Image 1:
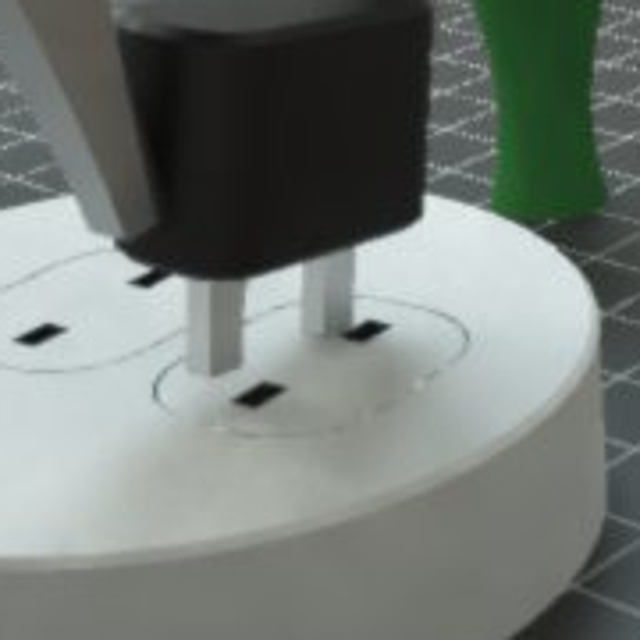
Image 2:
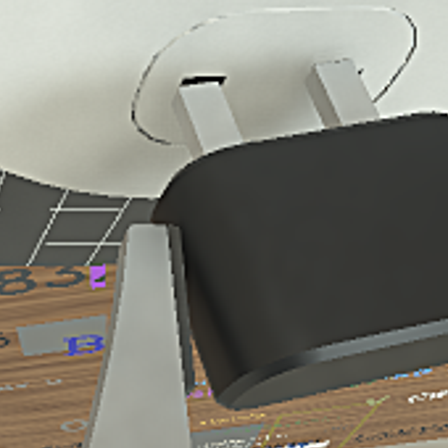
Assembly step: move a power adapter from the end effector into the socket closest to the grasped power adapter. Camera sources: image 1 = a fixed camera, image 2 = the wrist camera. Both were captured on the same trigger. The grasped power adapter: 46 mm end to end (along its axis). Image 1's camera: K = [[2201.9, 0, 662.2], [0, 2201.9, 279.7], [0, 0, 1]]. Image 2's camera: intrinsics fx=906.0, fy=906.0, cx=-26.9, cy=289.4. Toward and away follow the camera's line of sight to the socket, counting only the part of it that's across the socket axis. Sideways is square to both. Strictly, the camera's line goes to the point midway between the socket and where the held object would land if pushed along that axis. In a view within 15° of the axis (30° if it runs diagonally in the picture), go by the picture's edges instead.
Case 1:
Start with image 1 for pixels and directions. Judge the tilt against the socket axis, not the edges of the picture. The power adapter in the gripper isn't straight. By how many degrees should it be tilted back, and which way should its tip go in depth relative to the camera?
5°, tip away from the camera
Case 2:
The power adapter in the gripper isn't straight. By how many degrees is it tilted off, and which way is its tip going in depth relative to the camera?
5°, tip toward the camera
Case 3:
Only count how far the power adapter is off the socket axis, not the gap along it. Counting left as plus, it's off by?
5.3 mm
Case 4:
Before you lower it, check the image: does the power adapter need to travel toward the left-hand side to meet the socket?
No
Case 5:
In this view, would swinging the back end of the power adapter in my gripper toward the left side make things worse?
No
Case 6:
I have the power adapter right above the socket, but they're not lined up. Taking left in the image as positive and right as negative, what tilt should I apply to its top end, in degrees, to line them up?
7°
